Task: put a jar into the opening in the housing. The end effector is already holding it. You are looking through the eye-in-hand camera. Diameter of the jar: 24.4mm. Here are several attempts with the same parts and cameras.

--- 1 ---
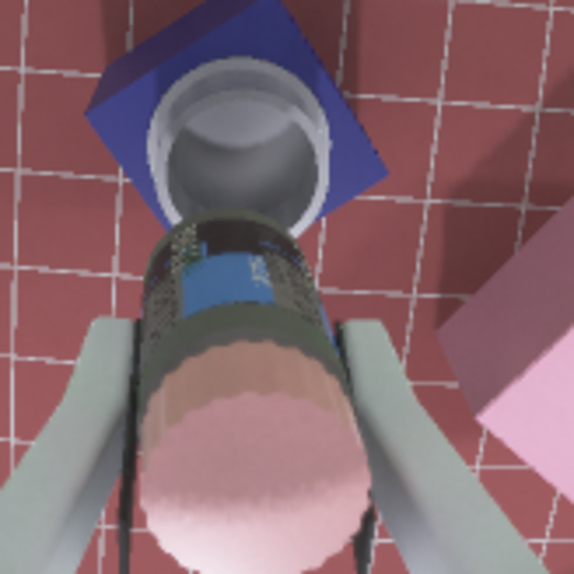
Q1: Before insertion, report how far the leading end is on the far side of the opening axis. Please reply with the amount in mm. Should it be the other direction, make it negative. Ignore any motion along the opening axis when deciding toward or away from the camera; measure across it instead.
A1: +8.4

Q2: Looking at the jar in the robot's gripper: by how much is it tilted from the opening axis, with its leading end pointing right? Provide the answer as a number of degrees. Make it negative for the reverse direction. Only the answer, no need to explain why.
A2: -2
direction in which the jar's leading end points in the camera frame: [-0.05, -0.18, 0.98]

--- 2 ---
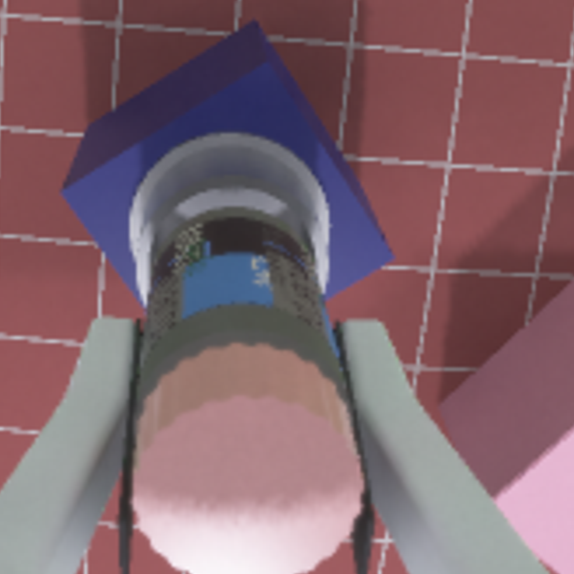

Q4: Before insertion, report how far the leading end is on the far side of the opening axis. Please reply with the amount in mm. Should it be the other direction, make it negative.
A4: 0.0

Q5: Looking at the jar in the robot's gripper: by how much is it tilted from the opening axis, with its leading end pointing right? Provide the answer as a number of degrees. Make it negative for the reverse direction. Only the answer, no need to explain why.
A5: 0
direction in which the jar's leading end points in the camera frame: [-0.02, -0.19, 0.98]

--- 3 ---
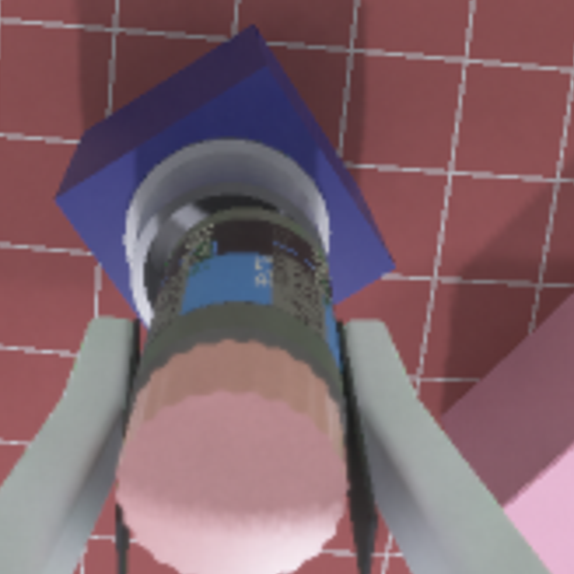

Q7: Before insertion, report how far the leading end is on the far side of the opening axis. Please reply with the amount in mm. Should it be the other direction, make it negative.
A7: +0.7

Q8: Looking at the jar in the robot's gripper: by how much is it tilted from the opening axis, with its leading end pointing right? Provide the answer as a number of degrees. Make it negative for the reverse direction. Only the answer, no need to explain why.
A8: +4
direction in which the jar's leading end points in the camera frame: [0.05, -0.18, 0.98]

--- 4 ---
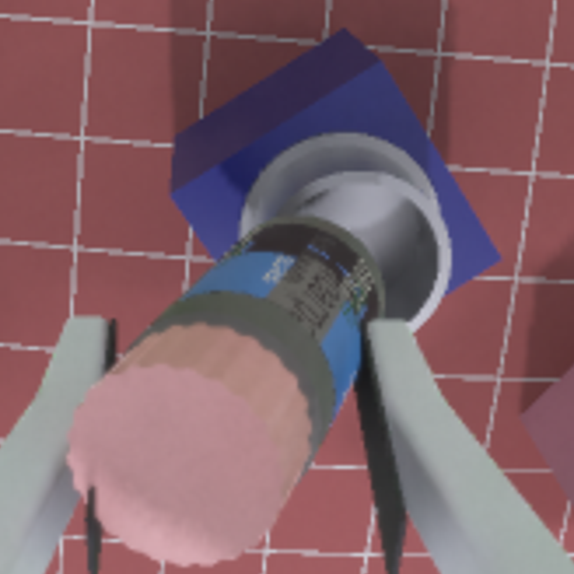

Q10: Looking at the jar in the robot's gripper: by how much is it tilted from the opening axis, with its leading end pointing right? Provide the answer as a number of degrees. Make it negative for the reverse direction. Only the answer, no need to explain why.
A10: +17
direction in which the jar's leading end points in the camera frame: [0.29, -0.13, 0.95]

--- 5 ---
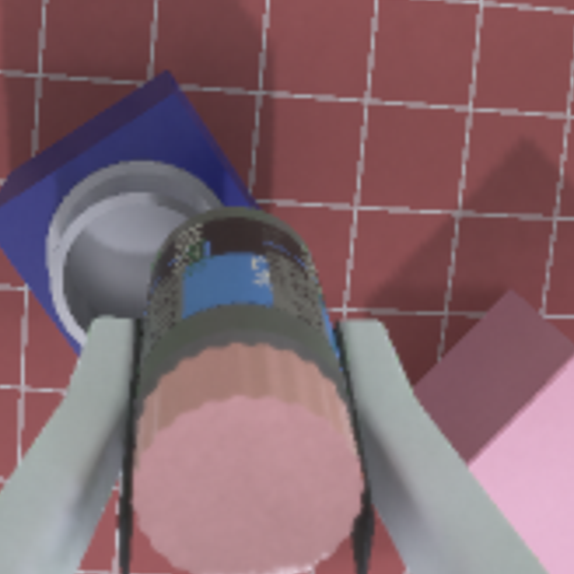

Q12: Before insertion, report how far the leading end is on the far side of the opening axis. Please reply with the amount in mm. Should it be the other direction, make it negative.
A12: -2.3

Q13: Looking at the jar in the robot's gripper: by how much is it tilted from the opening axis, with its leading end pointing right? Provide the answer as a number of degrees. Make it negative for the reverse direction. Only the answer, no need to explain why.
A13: +4
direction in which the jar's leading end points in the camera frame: [-0.02, -0.19, 0.98]

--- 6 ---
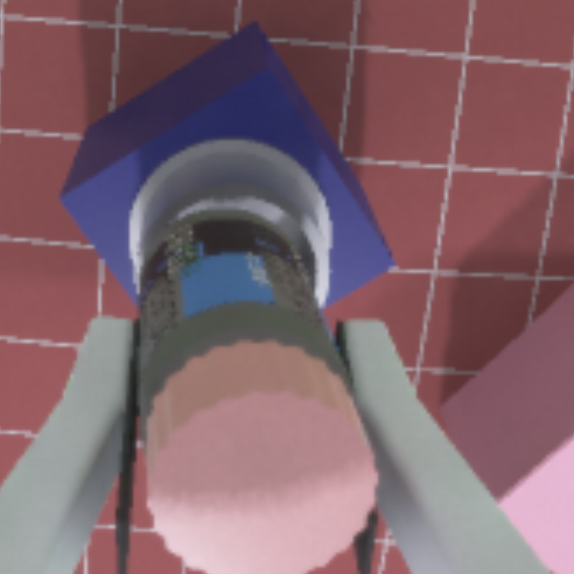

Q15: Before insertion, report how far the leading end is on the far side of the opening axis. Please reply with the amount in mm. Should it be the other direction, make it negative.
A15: -0.6

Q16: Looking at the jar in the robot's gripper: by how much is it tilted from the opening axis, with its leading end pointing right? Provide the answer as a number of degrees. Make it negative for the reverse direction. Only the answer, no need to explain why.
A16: -3
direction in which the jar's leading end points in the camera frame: [-0.08, -0.18, 0.98]

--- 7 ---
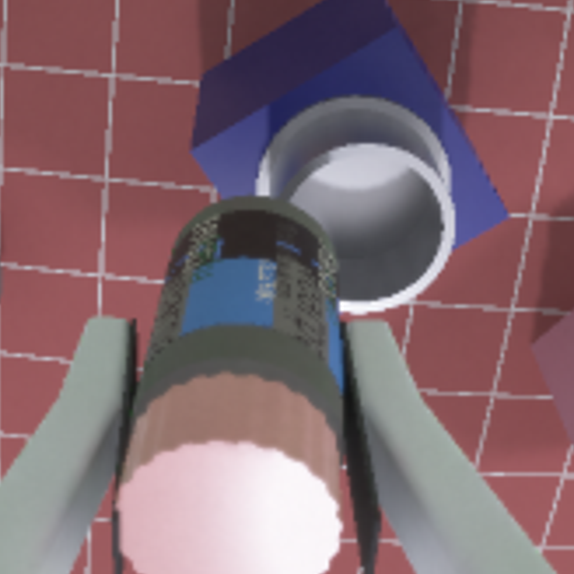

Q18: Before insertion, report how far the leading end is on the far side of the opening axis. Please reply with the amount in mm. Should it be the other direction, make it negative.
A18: -2.5

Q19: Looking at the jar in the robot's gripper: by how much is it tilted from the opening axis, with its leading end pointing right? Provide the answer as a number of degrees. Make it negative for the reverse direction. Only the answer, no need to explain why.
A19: +3
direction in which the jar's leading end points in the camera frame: [0.07, -0.30, 0.95]

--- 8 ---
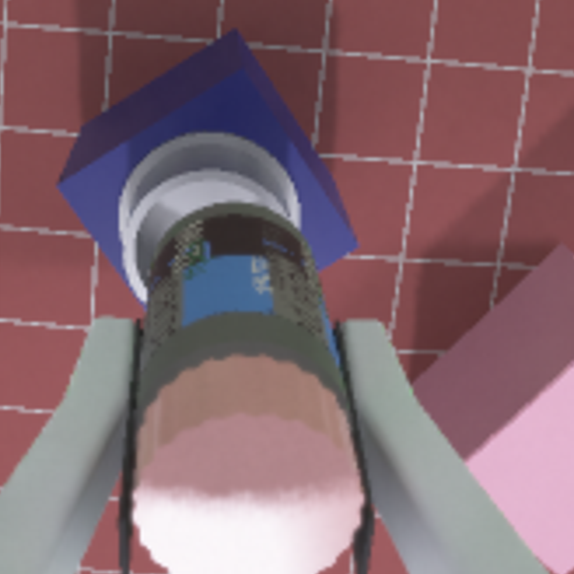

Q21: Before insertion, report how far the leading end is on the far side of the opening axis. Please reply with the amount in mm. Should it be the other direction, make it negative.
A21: -5.7

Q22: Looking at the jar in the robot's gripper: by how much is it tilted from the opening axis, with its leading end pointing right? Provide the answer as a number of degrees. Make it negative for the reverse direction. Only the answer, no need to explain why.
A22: 0
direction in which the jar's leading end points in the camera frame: [-0.02, -0.24, 0.97]
